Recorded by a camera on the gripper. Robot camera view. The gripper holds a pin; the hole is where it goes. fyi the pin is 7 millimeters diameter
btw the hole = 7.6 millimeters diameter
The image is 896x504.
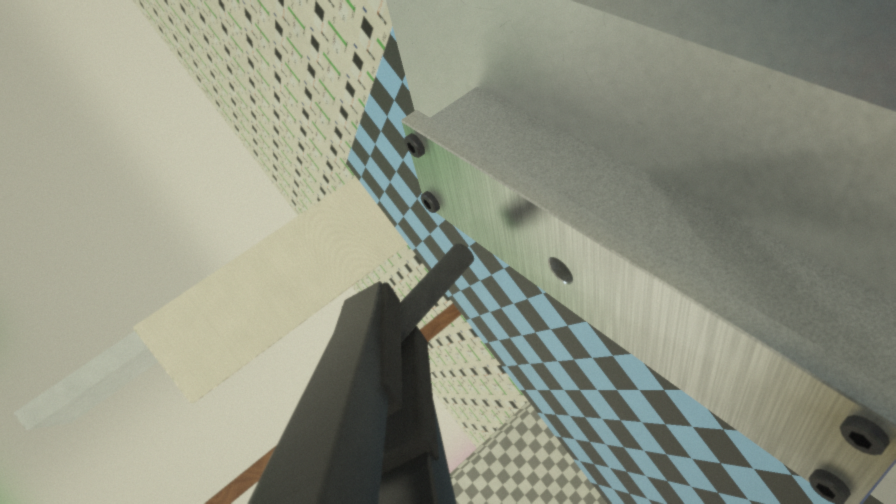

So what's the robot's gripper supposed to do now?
Tilt the pin's tail end 9° toward the top of the picture and 12° further from the camera, pivoting on its leading end. Shift the pin 18.8 mm toward the bottom of the picture and 21.5 mm nearer to the camera. Then push it straight in.
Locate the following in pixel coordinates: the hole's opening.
(560, 270)
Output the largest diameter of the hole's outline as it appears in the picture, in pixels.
32
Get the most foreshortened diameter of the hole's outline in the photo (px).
14
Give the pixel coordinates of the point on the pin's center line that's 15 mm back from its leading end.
(430, 289)
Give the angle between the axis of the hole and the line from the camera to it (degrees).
64
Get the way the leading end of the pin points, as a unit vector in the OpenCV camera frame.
[0.58, -0.62, 0.53]
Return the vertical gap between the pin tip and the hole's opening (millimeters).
8.4
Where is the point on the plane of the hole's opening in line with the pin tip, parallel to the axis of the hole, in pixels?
(486, 235)
